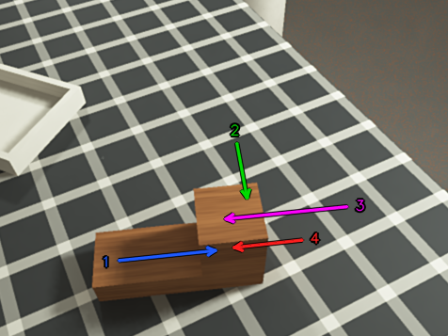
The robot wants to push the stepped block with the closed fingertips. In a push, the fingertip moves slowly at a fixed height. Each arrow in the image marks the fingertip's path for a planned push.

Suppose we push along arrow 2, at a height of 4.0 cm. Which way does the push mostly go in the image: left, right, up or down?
down

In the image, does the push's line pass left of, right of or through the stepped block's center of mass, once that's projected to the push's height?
Right of it

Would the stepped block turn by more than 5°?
Yes
